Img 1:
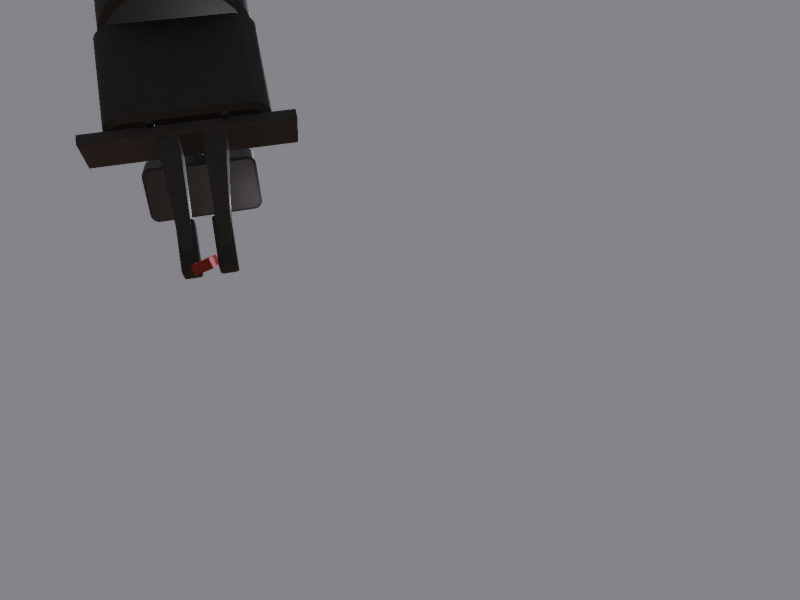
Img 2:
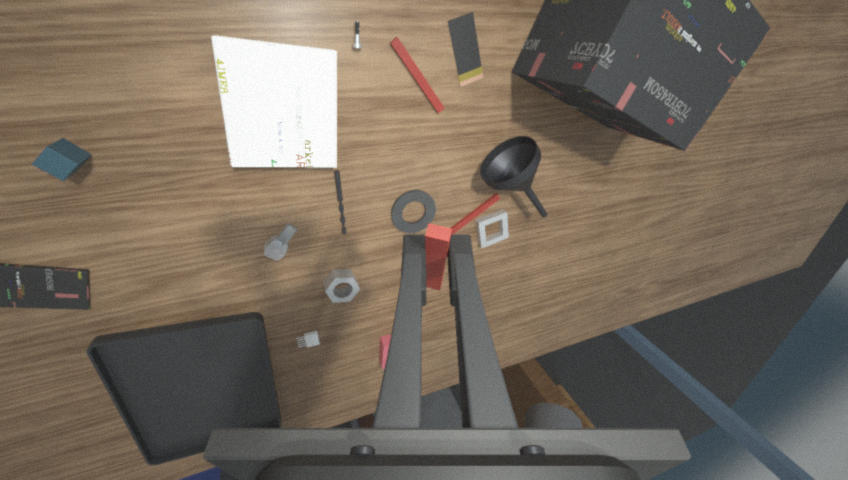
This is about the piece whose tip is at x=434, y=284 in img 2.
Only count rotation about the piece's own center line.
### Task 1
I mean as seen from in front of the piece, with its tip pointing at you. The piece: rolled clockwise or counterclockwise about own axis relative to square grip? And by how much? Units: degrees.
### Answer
14° counterclockwise

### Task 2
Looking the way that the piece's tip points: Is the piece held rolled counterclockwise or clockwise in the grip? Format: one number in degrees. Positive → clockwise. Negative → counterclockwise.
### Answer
14

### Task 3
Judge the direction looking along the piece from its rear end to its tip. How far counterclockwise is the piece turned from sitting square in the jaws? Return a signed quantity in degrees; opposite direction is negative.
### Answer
-14
